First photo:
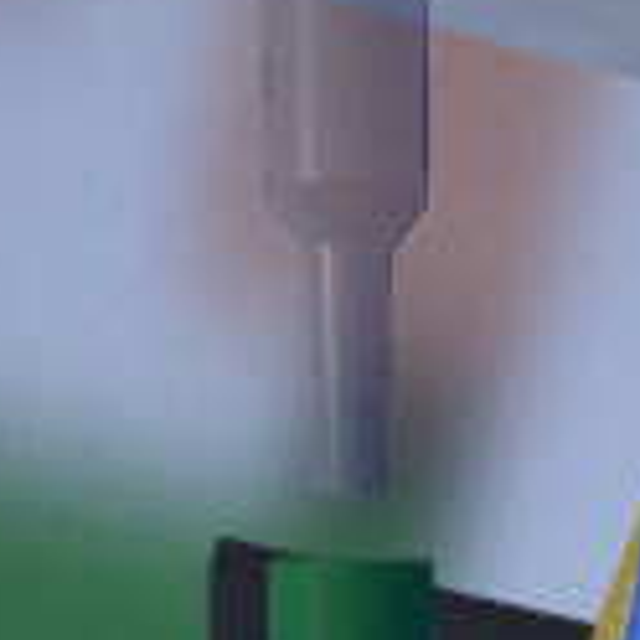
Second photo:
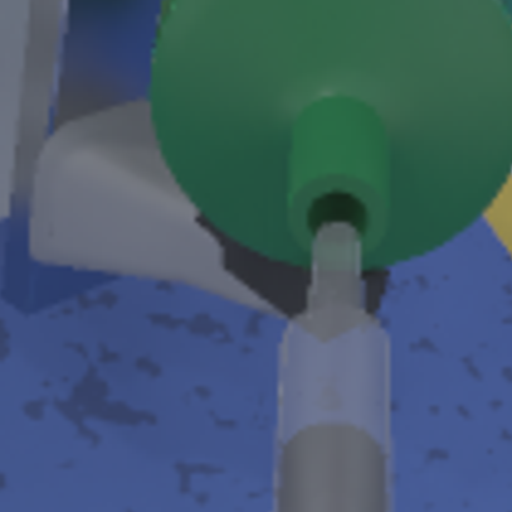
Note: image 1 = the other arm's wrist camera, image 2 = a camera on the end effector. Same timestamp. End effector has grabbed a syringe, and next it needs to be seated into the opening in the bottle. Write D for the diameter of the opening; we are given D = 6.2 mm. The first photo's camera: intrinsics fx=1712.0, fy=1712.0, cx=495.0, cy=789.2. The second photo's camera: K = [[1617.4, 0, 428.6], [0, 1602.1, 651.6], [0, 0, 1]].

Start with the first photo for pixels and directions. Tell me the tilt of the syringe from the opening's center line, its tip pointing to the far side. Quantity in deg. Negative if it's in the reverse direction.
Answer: 0.0

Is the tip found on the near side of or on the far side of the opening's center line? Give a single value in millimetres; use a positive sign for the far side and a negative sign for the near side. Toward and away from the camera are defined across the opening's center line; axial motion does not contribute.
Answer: 0.0

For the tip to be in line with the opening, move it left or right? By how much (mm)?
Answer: 0.0 mm
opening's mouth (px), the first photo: (352, 561)
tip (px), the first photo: (351, 496)
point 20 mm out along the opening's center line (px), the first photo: (347, 221)
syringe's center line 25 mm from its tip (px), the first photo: (344, 65)
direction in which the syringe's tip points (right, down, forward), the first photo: [0.01, 0.99, 0.12]
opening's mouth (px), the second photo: (338, 218)
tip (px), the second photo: (337, 240)
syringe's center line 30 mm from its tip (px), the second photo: (333, 438)
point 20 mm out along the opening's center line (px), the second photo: (335, 339)
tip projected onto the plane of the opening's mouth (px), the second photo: (338, 218)
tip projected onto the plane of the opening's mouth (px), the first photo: (352, 561)
